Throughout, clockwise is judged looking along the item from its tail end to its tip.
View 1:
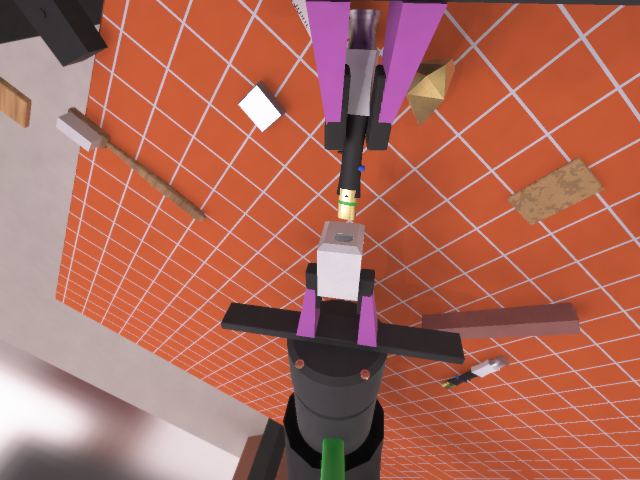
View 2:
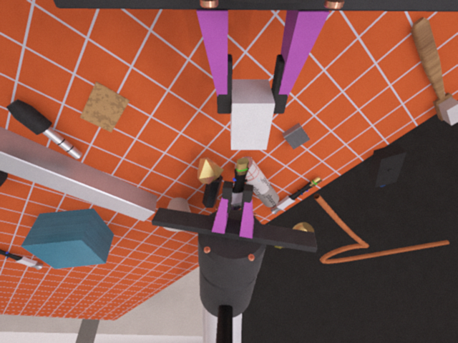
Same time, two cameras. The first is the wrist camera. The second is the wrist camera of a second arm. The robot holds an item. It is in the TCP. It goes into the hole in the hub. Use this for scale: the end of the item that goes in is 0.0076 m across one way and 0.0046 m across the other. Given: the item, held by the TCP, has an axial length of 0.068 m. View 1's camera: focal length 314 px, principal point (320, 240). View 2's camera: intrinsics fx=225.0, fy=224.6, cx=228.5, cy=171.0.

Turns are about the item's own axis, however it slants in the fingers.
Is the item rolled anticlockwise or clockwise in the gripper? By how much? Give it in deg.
Clockwise, 23 degrees
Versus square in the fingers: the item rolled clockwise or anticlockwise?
Clockwise
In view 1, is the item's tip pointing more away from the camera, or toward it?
Away
